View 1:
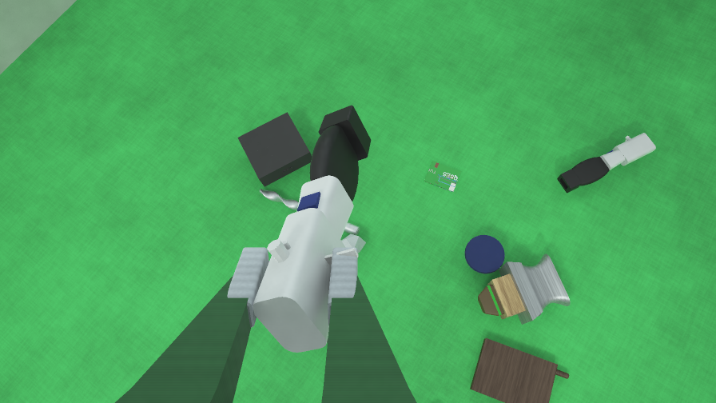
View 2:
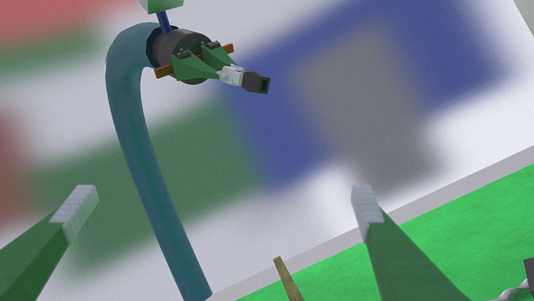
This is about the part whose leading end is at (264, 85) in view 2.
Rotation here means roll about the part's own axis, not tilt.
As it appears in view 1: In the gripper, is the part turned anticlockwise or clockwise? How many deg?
26° anticlockwise
